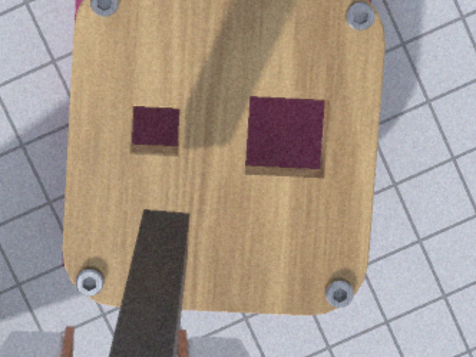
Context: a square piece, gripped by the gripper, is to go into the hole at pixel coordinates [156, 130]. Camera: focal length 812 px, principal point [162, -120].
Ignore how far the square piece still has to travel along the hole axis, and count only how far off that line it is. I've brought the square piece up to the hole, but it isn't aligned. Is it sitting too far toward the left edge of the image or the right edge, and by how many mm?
The right edge, 1.1 mm
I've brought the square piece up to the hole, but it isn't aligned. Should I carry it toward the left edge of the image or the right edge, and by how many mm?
The left edge, 1.1 mm
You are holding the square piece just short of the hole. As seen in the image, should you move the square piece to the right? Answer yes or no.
No
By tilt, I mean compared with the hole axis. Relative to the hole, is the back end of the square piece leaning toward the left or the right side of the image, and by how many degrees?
Toward the left side, 6 degrees
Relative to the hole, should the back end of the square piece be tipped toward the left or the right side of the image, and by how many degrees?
Toward the right side, 6 degrees
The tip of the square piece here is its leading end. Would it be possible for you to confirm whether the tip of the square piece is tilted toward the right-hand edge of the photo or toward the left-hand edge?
It is tilted toward the right-hand edge.
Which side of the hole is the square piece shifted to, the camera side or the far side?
The far side, 14.0 mm.
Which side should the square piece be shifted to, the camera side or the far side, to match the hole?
The camera side, 14.0 mm.
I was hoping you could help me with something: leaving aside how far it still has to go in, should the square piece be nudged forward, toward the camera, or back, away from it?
forward
